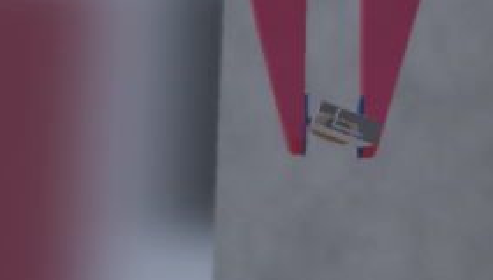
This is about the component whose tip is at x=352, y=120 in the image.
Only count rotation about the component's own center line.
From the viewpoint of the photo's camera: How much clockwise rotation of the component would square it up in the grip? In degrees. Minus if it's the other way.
-19
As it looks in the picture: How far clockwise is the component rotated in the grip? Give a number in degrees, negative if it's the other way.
19
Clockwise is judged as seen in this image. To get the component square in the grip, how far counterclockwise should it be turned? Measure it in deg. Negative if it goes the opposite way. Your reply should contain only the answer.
19
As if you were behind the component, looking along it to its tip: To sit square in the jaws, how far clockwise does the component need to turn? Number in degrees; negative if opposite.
19
